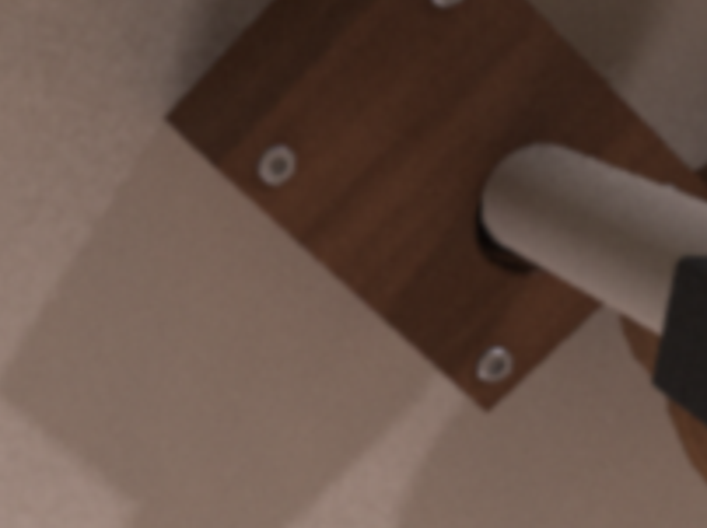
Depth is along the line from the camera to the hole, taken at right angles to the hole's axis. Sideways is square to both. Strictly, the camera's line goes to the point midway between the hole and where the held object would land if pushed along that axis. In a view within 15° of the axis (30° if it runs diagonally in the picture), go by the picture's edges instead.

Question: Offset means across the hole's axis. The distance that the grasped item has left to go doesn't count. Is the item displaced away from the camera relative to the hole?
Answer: No

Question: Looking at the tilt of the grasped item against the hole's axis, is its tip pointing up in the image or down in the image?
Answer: Down

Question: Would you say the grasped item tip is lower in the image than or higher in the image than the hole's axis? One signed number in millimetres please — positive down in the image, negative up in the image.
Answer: -2

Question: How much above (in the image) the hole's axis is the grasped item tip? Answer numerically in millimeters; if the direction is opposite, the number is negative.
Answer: 2

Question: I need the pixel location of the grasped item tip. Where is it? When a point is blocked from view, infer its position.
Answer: (532, 196)

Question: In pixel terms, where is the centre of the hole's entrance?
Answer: (534, 218)

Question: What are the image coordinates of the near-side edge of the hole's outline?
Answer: (488, 192)

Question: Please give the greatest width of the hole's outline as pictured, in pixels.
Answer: 122

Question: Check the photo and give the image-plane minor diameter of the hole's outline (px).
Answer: 103

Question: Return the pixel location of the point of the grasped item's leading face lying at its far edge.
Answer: (571, 218)

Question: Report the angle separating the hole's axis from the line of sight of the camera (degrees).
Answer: 30

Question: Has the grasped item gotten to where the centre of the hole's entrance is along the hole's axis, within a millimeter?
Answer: Yes

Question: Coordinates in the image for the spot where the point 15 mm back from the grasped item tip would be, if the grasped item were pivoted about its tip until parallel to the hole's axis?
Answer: (591, 228)

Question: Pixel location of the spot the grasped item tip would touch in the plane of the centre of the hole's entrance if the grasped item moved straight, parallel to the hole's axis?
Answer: (529, 194)

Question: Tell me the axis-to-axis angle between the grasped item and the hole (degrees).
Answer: 2
